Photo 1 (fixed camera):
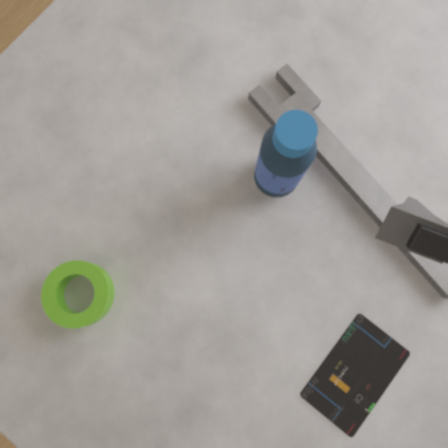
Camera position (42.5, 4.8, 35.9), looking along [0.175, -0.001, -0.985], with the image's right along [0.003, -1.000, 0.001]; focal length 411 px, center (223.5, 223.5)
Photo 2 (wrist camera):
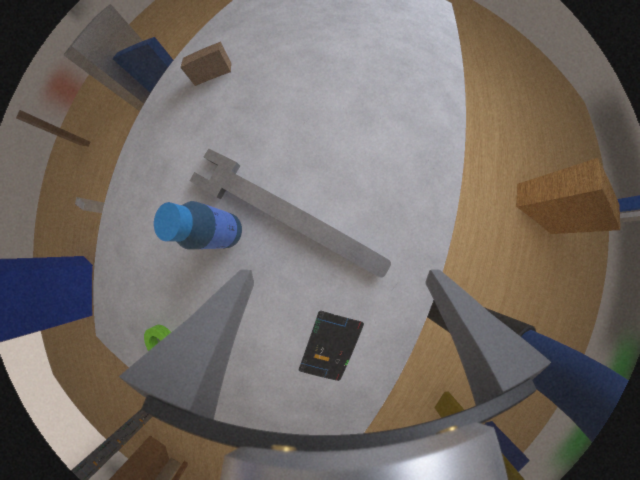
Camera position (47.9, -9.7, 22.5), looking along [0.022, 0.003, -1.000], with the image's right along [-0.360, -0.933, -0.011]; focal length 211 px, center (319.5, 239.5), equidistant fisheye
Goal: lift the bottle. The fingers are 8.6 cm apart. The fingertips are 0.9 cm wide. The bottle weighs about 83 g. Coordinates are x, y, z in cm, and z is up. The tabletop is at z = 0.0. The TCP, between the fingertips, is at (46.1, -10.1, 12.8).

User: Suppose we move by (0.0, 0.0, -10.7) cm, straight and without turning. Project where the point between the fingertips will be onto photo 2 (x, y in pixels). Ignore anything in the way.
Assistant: (332, 260)

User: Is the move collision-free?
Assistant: Yes

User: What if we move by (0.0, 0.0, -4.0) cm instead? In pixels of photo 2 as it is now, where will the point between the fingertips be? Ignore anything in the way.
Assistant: (337, 268)

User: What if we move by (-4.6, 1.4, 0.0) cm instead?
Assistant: (347, 367)

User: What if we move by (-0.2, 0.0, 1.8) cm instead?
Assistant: (349, 290)

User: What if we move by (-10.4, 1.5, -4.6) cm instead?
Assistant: (363, 388)

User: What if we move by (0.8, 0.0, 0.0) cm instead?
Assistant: (337, 261)

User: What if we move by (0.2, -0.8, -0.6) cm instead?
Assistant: (355, 266)

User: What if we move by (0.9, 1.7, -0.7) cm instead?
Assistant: (303, 270)

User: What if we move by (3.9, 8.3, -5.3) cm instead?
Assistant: (216, 256)
